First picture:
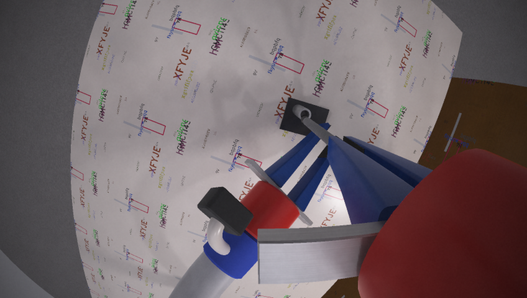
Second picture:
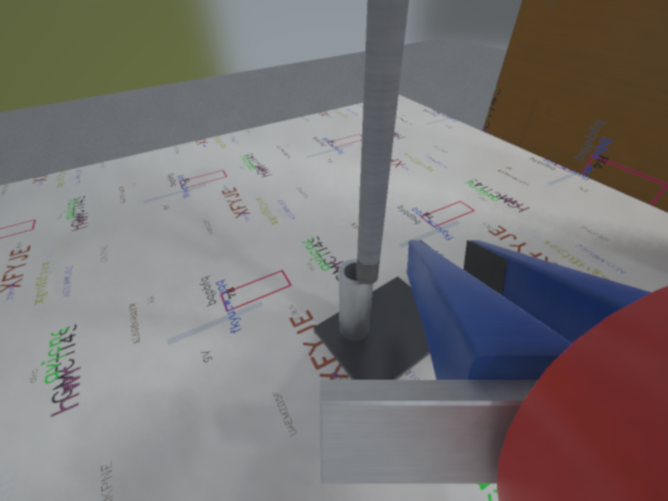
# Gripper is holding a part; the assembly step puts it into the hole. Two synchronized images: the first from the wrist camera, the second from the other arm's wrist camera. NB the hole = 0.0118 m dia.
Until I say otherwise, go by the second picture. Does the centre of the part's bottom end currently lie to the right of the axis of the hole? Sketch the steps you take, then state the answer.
Leading end at (367, 277), hole at (356, 271)
Gap along the axis ≈ 0.2 mm
Pushed straight in, it lands at (367, 278)
Its miss has a component of 11.2 px right
Scale that way ≈ 2.17 px/mm
Offset = 11.2 / 2.17 = 5.2 mm
Answer: yes
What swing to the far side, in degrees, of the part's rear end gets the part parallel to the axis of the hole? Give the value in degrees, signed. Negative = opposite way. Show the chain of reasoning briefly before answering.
If it were straight, the part would be seen about 42° from end-on
It's seen about 42° from end-on
Its rear end leans 42 - 42 = 0°
Answer: 0
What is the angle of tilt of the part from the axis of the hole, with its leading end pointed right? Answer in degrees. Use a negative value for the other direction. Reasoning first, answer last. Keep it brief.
Leading end at (367, 277)
50 mm back along its center line: (374, 180)
If it were straight, that would be at (374, 180)
The difference has a component of 0.2 px right
At about 2.91 px/mm, that's 0.2 / 2.91 = 0.1 mm
Its rear end leans asin(0.1 / 50) = 0° that way
Answer: 0
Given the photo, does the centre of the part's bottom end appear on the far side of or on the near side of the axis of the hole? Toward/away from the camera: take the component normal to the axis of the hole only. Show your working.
The second picture: leading end at (367, 277), hole at (356, 271)
The first picture: leading end at (304, 119), hole at (304, 114)
Let g be the gap along the axis, d the offset away from the second picture's camera, and s the offset to the right in the second picture
s ≈ 5.2 mm
In the second picture it looks -2.8 mm out along the axis: 0.69 g + 0.73 d - 0.02 s = -2.8
In the first picture it looks 5.6 mm across the axis (down is positive): -0.91 d + 0.42 s = 5.6
Solving: g = 0.1 mm, d = -3.8 mm
Answer: near side
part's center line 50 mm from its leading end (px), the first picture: (314, 127)
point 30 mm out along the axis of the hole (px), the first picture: (310, 118)
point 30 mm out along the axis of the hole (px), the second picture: (358, 220)
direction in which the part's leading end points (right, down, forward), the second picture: [0.03, 0.71, 0.70]
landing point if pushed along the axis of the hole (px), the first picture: (304, 119)
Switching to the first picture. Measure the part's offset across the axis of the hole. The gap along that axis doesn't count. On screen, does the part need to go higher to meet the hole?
Yes
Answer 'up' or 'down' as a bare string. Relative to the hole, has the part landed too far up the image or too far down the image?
down
